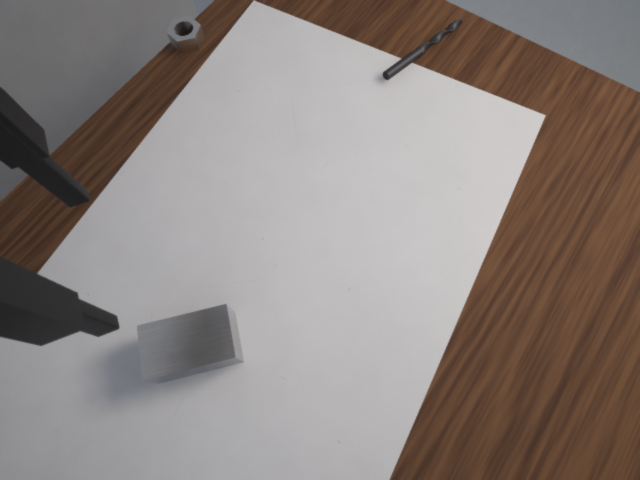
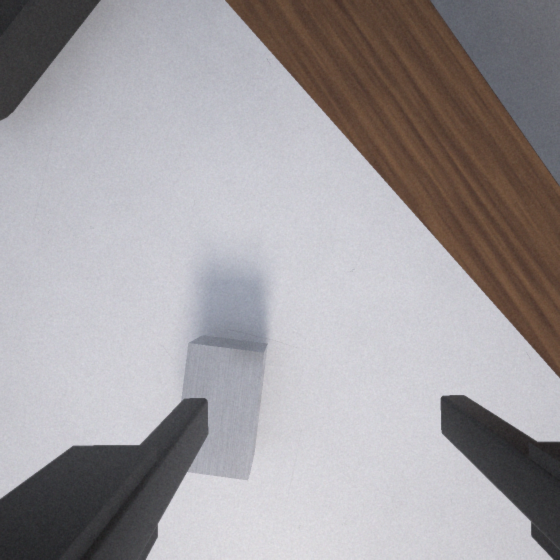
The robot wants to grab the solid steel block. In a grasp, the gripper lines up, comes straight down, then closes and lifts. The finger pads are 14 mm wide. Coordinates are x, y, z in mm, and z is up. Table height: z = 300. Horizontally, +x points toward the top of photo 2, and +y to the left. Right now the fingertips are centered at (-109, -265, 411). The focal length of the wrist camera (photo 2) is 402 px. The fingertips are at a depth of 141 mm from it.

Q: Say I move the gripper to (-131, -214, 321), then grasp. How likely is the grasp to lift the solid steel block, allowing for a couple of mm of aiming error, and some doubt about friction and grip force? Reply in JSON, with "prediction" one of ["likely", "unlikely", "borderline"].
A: {"prediction": "likely"}

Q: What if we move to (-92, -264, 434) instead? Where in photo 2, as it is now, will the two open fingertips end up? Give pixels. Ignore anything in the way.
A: (191, 384) and (466, 380)

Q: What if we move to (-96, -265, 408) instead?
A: (210, 376) and (436, 373)

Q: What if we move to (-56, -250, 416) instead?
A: (164, 265) and (400, 260)

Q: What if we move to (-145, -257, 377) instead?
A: (207, 474) and (394, 473)
